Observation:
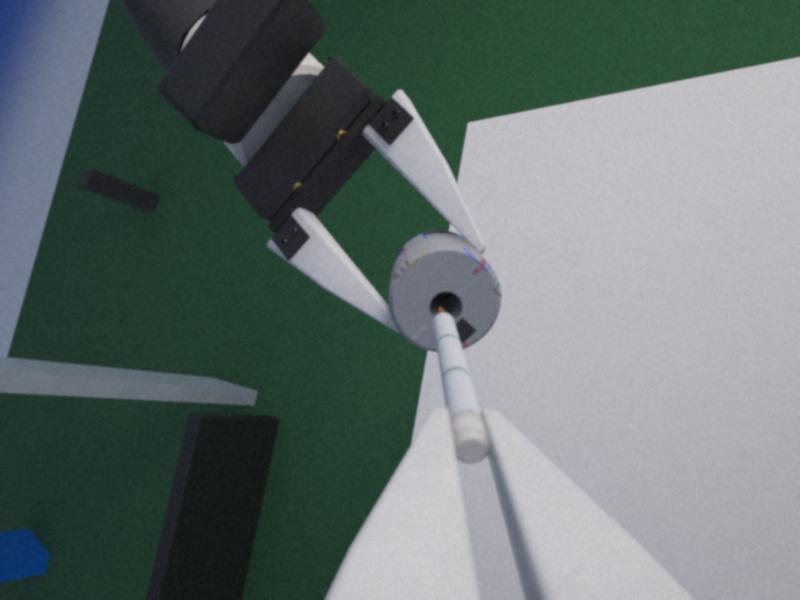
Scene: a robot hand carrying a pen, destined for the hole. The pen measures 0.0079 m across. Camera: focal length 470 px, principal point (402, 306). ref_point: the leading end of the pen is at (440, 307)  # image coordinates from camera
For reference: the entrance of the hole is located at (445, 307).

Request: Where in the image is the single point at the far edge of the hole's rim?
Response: (449, 322)

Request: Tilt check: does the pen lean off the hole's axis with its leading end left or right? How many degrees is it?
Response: 0°

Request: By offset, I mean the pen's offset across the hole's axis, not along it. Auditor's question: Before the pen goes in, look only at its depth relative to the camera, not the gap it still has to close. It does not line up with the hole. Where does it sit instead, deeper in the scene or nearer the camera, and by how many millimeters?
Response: Nearer the camera, 3.4 mm

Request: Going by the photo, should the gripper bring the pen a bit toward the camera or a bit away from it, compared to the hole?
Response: A bit away from the camera, 3.4 mm.

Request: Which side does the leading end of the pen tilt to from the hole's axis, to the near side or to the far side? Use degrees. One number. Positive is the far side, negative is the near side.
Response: +1

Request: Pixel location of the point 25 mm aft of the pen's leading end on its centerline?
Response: (444, 328)

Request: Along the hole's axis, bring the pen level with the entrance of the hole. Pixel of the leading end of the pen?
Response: (438, 301)

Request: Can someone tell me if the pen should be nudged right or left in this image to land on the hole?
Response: It should be nudged right.

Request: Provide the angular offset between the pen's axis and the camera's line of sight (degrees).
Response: 18
